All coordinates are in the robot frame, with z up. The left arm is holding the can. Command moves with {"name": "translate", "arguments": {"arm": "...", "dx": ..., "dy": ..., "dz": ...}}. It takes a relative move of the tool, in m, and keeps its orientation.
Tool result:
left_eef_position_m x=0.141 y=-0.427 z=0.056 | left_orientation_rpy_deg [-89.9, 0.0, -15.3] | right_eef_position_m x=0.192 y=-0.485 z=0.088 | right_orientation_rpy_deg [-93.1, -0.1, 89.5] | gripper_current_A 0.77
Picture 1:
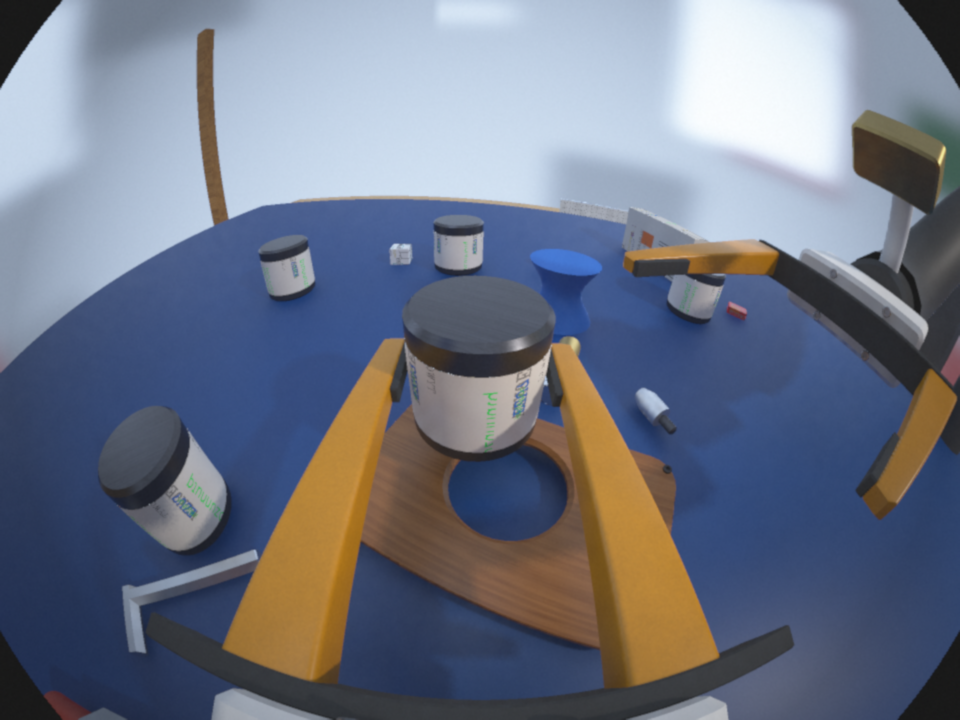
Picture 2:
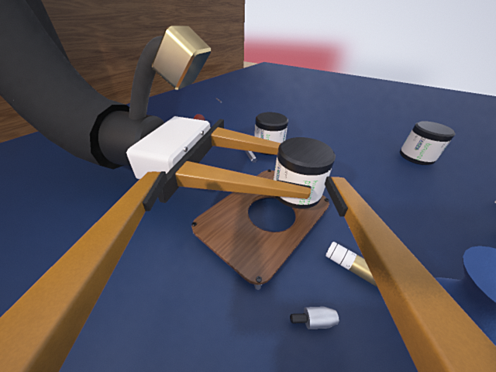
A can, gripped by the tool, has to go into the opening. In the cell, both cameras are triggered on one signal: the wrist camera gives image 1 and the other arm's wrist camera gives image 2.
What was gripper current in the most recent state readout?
0.77 A
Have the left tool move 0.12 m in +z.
{"name": "translate", "arguments": {"arm": "left", "dx": 0.000, "dy": 0.000, "dz": 0.120}}
